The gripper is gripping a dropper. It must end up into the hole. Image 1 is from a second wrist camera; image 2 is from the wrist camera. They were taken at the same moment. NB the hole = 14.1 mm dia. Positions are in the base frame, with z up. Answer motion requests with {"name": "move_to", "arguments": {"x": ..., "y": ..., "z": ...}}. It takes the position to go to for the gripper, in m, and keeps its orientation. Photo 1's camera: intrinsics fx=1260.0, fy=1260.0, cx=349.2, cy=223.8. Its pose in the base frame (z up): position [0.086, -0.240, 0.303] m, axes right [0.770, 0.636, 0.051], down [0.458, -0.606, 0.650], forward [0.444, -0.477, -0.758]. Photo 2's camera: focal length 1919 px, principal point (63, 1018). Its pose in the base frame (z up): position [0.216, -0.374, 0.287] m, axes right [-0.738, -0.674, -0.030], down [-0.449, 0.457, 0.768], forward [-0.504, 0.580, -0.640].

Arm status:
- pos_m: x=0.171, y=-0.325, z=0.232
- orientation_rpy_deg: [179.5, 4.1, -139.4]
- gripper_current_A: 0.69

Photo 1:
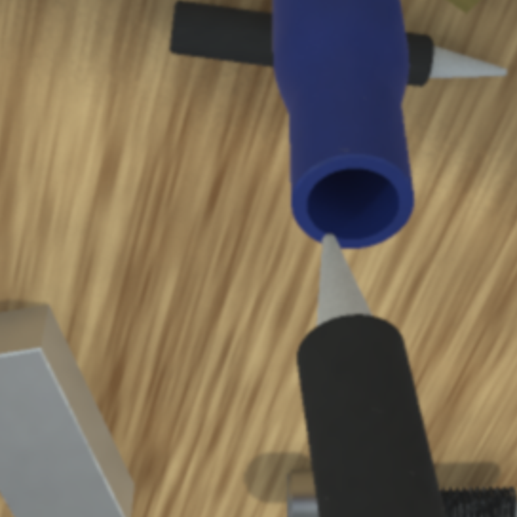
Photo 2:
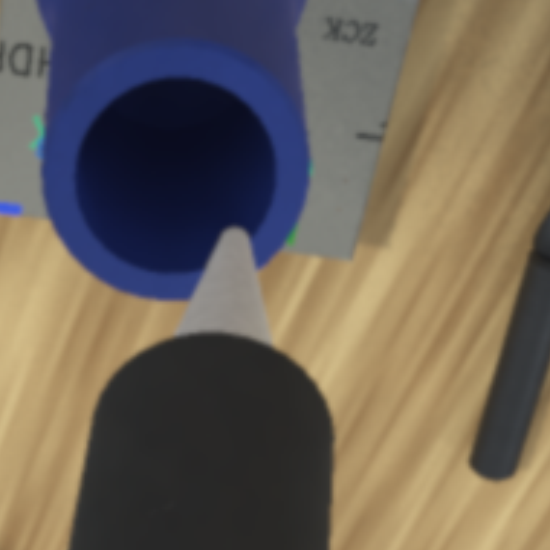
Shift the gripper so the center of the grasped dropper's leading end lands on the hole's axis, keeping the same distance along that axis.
{"name": "move_to", "arguments": {"x": 0.174, "y": -0.323, "z": 0.232}}
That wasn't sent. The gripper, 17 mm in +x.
{"name": "move_to", "arguments": {"x": 0.188, "y": -0.325, "z": 0.232}}
